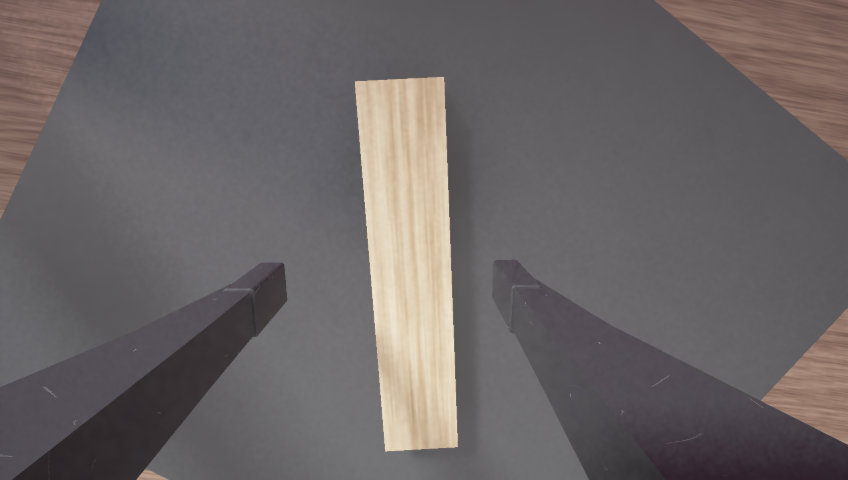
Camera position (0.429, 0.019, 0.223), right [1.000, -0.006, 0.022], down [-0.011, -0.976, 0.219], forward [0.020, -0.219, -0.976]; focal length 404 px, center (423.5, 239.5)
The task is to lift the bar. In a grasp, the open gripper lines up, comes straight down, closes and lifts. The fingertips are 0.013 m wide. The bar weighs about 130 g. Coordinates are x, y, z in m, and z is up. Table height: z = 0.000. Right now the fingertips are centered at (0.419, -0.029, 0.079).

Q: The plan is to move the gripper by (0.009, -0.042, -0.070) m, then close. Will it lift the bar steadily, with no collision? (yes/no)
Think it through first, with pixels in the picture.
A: Open fingertips: (346, 313) and (482, 312)
Their height above the table: 0.009 m
Way in: clear.
The fingers overlap it by 0.019 m from their tips.
Width at the pads: 0.040 m
Once gripped, the pads press on it head-on.
Weight: about 130 g
Center of mass: (411, 275), 0.024 m horizontally from the middle of where it's gripped
The pads can hold that.
Answer: yes

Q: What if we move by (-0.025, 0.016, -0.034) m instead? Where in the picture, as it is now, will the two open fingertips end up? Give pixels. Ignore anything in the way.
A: (251, 223) and (424, 222)

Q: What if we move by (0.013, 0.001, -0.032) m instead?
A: (338, 257) and (508, 255)

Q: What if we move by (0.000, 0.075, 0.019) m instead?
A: (244, 52) and (512, 52)
